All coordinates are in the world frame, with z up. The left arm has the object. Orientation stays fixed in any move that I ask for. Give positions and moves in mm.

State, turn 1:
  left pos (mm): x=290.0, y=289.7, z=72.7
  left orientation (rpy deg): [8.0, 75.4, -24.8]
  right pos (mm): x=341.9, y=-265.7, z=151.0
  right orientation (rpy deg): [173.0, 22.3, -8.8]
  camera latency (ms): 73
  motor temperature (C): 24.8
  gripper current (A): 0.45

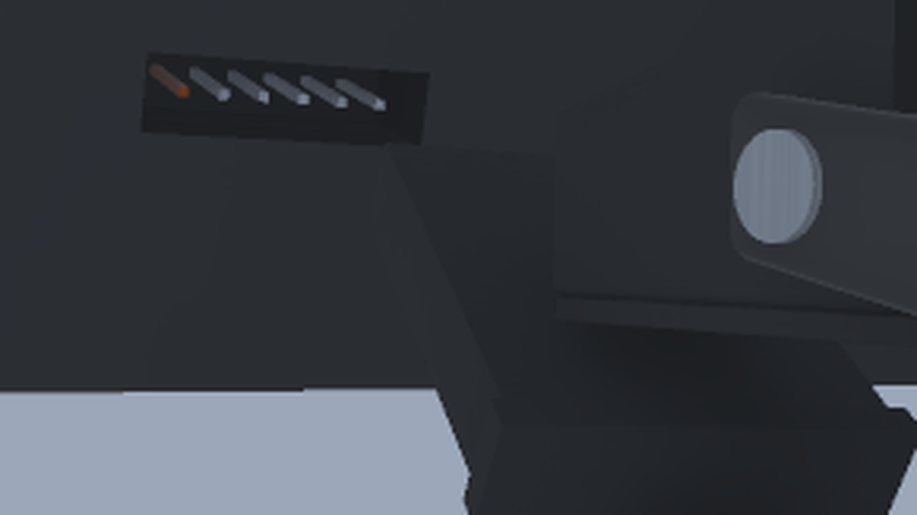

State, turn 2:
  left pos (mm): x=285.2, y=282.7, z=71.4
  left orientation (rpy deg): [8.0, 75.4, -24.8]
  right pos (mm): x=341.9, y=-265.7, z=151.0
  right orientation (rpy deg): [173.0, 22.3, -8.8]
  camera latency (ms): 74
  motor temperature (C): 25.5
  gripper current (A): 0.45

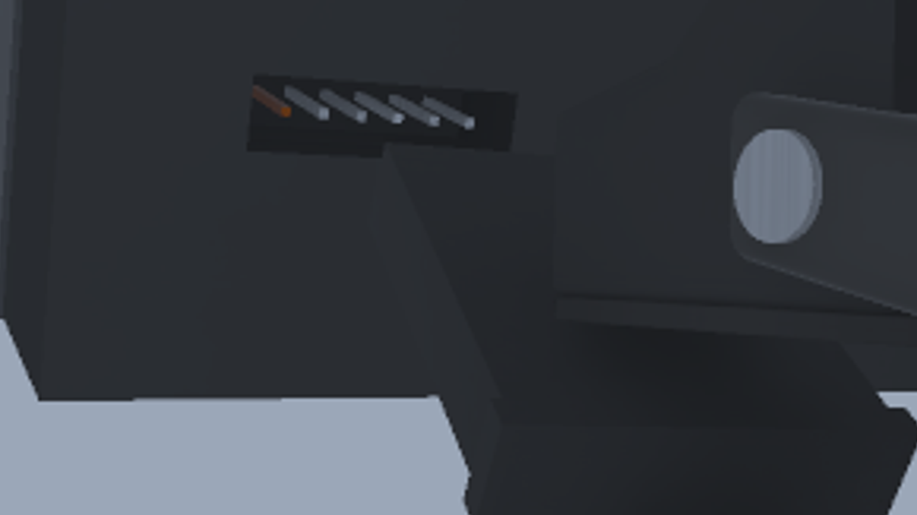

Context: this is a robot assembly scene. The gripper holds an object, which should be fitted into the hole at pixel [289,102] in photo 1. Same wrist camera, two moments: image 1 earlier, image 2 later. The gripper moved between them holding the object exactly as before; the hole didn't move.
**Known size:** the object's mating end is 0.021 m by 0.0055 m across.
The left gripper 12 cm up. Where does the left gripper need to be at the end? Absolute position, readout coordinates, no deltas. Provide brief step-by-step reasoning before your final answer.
Now at x=285.2, y=282.7, z=71.4
Move by x=0.0, y=0.0, z=120.0
x: 285.2 + 0.0 = 285.2
y: 282.7 + 0.0 = 282.7
z: 71.4 + 120.0 = 191.4
So: x=285.2, y=282.7, z=191.4
